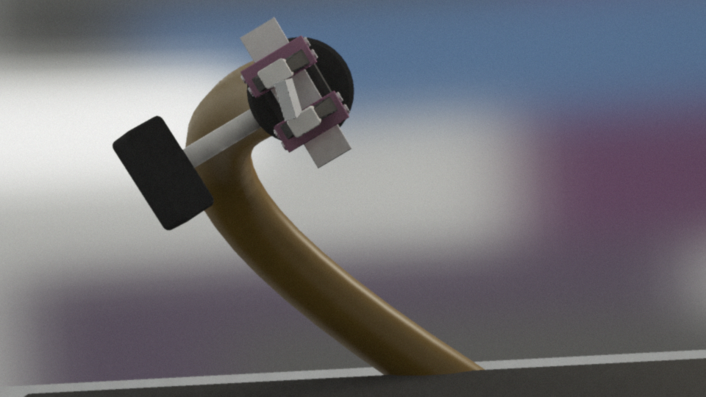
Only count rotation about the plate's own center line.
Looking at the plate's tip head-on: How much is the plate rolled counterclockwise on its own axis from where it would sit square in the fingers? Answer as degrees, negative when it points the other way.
-15
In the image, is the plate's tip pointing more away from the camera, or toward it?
toward
